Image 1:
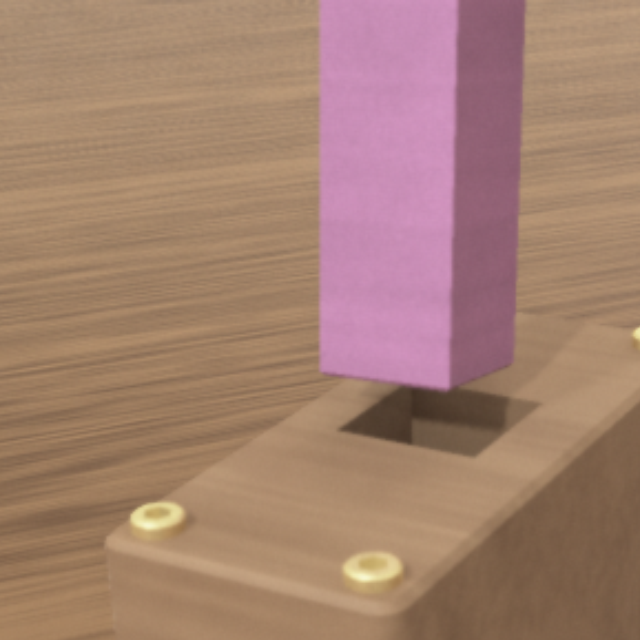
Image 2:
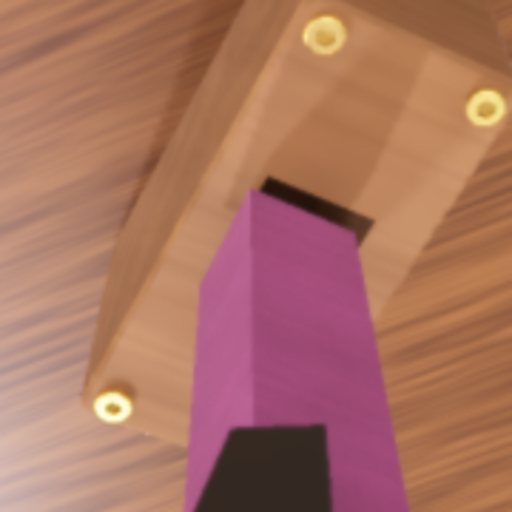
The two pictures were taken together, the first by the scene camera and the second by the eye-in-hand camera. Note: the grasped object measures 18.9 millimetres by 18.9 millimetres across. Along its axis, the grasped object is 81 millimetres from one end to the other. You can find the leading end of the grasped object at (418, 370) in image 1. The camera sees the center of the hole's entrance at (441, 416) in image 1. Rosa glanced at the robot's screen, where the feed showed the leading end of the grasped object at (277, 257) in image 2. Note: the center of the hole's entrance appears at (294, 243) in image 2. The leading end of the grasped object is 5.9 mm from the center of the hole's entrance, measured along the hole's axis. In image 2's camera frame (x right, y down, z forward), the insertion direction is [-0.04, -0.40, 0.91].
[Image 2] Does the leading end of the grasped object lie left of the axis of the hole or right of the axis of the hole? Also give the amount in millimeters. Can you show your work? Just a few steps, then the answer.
Tip at (277, 257), hole at (294, 243)
Gap along the axis ≈ 5.9 mm
Pushed straight in, it lands at (277, 236)
Its miss has a component of 17.6 px left
Scale that way ≈ 5.93 px/mm
Offset = 17.6 / 5.93 = 3.0 mm
So: left, 3.0 mm
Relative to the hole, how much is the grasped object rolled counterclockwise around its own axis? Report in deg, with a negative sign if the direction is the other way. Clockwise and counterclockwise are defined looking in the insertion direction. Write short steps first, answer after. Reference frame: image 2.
Across its tip, its midline runs from (227, 236) to (325, 277)
Matched to the hole, that would run from (228, 236) to (325, 278)
So it's rolled about 0°
So: 0
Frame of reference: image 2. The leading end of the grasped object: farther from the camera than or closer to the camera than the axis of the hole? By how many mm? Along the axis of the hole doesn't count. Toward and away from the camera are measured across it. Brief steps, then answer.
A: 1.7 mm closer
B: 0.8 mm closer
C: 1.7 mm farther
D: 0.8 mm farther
Image 2: tip at (277, 257), hole at (294, 243)
Image 1: tip at (418, 370), hole at (441, 416)
Let g be the gap along the axis, d the offset away from image 2's camera, and s the offset to the right in image 2
s ≈ -3.0 mm
In image 2 it looks 2.1 mm out along the axis: 0.59 g + 0.81 d + 0.01 s = 2.1
In image 1 it looks 6.1 mm out along the axis: 0.92 g - 0.38 d - 0.01 s = 6.1
Solving: g = 5.9 mm, d = -1.7 mm
So: A
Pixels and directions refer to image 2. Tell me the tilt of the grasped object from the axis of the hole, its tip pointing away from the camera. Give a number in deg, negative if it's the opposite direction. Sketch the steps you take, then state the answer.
Tip at (277, 257)
30 mm back along its center line: (282, 358)
If it were straight, that would be at (276, 386)
The difference has a component of 26.3 px closer to the camera
At about 5.59 px/mm, that's 26.3 / 5.59 = 4.7 mm
Its tail end leans asin(4.7 / 30) = 9° that way, so its tip points farther from the camera
So: 9
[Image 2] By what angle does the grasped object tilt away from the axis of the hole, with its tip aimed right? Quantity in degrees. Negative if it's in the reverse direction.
-2
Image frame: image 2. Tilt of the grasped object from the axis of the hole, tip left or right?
left
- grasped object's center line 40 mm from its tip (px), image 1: (423, 58)
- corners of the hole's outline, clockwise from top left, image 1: (336, 430), (411, 379), (542, 403), (474, 457)
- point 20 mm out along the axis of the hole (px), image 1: (438, 271)
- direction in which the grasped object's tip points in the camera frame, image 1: [-0.01, 0.95, 0.30]
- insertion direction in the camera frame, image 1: [0.02, 0.90, 0.44]
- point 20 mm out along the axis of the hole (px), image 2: (296, 321)
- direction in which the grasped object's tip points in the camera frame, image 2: [-0.07, -0.25, 0.96]
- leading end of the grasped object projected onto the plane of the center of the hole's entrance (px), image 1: (419, 412)
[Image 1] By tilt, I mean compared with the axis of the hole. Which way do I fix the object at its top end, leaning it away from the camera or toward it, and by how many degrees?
Toward the camera, 9°
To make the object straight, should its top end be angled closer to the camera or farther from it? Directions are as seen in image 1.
It should be angled closer to the camera.
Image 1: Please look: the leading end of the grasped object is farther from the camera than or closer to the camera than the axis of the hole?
farther
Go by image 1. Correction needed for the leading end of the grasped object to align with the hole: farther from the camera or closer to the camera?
closer
